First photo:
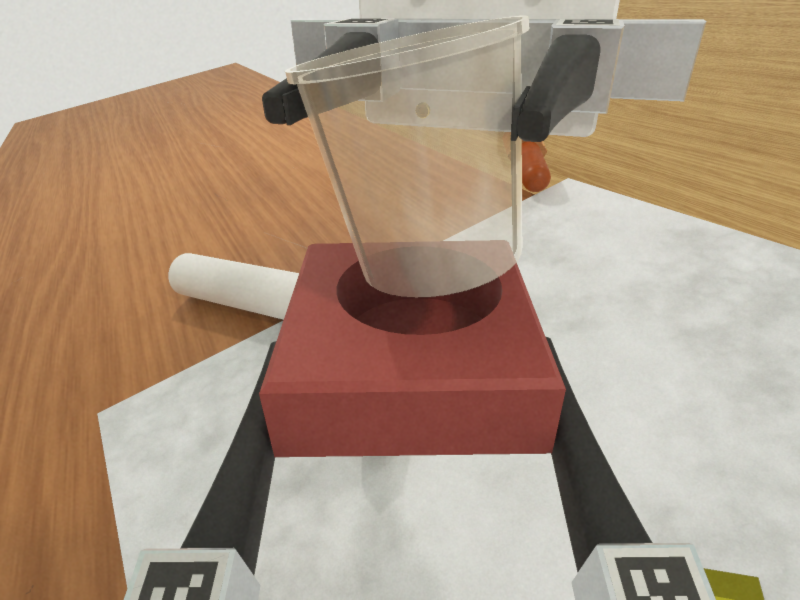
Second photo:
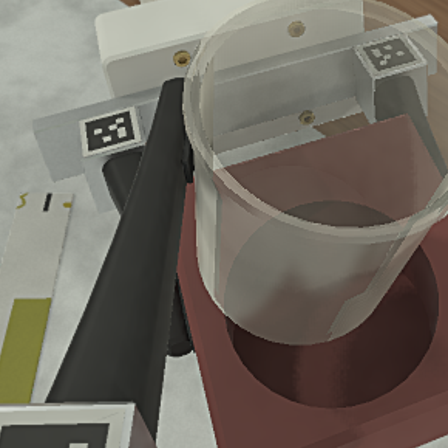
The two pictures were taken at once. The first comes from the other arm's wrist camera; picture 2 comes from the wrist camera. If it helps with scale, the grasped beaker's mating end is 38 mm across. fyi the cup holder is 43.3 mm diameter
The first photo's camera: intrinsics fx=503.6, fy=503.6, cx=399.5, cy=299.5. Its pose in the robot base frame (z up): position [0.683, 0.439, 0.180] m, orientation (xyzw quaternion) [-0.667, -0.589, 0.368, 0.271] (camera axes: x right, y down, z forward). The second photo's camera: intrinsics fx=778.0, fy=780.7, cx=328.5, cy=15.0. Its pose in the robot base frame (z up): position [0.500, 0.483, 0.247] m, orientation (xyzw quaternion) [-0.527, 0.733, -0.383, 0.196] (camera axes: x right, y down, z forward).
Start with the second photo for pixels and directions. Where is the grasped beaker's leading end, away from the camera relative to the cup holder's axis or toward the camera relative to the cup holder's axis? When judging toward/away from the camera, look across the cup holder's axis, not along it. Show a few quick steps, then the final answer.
The second photo: leading end at [295, 246], cup holder at [331, 294]
The first photo: leading end at [440, 255], cup holder at [418, 284]
Let g be the gap along the axis, d the offset away from the second photo's camera, and s the offset to the right in the second photo
s ≈ -6.6 mm
In the second photo it looks 8.8 mm out along the axis: 0.43 g + 0.9 d + 0.04 s = 8.8
In the first photo it looks 6.9 mm out along the axis: 0.85 g - 0.51 d + 0.13 s = 6.9
Solving: g = 11.8 mm, d = 4.4 mm
=> Away

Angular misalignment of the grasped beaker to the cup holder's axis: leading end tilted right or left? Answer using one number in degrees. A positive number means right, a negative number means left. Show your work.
Leading end at [295, 246]
30 mm back along its center line: [321, 158]
If it were straight, that would be at [288, 156]
The difference has a component of 32.9 px right
At about 5.96 px/mm, that's 32.9 / 5.96 = 5.5 mm
Its rear end leans asin(5.5 / 30) = 11° that way, so its leading end points left
=> -11
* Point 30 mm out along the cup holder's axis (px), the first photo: [418, 173]
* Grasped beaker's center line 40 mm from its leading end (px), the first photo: [409, 77]
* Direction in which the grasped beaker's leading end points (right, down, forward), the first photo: [0.20, 0.85, 0.49]
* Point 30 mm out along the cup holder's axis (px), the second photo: [330, 215]
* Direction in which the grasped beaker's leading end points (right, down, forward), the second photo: [-0.18, 0.70, 0.69]
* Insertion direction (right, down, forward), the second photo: [0.01, 0.71, 0.70]
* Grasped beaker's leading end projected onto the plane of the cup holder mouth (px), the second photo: [297, 275]
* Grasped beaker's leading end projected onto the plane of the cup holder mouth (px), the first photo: [439, 296]

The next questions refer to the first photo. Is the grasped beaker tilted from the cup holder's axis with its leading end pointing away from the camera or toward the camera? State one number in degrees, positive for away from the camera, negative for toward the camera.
-3

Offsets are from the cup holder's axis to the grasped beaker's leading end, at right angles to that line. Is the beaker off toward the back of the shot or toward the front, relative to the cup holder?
Toward the front
